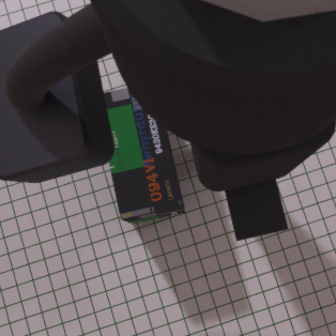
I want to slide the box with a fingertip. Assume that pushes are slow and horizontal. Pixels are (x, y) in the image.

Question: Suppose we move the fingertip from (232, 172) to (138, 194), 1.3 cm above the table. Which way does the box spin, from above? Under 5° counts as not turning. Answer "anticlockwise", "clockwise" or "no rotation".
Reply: clockwise
